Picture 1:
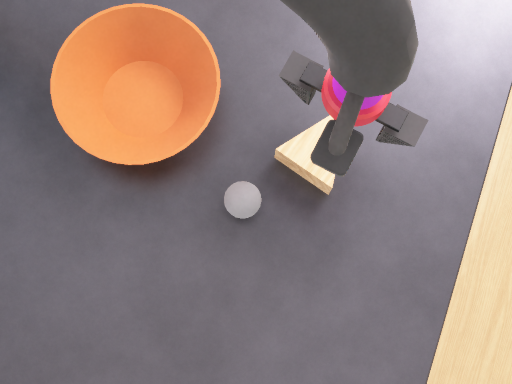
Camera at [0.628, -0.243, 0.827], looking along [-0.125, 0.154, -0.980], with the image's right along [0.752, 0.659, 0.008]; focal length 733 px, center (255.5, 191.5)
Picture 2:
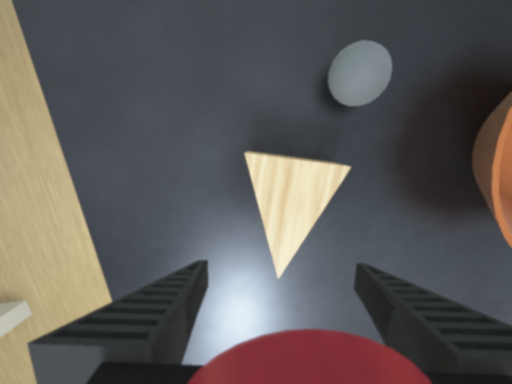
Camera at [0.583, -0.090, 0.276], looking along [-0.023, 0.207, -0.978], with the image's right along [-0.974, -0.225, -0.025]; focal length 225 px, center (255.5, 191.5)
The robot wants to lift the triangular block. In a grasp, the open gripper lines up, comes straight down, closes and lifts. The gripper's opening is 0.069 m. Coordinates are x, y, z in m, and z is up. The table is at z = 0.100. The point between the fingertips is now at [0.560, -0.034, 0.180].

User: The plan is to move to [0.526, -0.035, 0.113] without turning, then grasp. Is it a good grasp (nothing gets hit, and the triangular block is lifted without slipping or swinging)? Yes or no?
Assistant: No

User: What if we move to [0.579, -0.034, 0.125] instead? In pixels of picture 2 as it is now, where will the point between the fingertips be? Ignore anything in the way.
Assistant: [248, 224]

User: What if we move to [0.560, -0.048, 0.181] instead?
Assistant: [288, 247]

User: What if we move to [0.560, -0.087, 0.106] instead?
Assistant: [290, 155]
